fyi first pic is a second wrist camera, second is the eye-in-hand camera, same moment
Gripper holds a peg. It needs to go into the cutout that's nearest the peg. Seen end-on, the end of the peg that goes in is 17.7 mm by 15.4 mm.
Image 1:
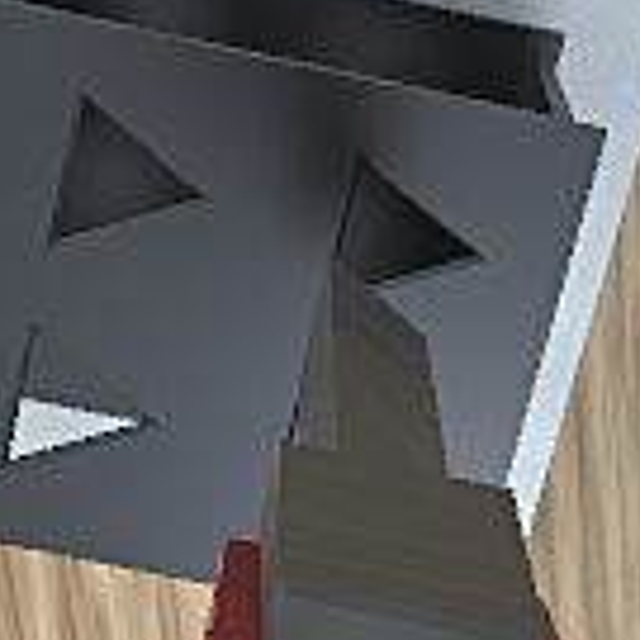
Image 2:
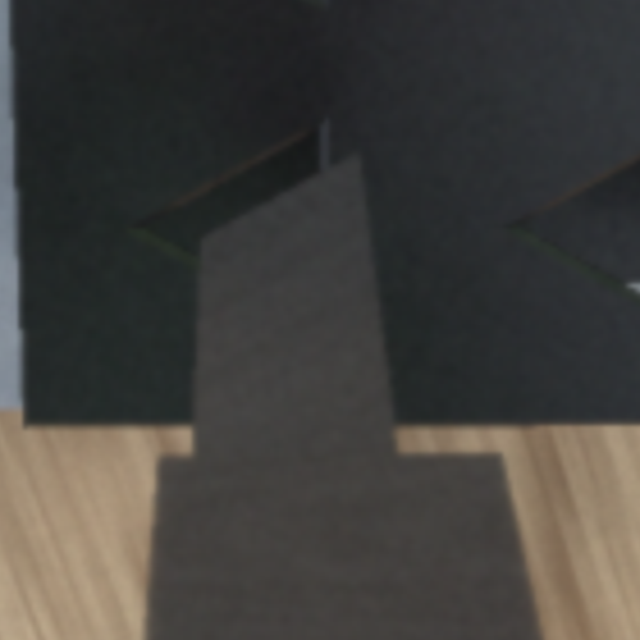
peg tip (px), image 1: [351, 321]
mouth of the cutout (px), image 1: [389, 240]
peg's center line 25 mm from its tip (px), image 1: [357, 397]
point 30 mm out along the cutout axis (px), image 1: [400, 333]
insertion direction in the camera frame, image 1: [0.01, -0.29, 0.96]
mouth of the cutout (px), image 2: [260, 229]
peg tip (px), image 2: [306, 237]
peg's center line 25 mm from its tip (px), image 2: [313, 346]
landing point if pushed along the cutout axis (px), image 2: [305, 182]
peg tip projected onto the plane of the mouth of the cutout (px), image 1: [348, 266]
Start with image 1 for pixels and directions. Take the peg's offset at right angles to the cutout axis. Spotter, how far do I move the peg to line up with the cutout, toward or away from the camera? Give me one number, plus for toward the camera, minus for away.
+3.5 mm
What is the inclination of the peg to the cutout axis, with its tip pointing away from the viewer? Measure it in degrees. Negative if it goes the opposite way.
3.9
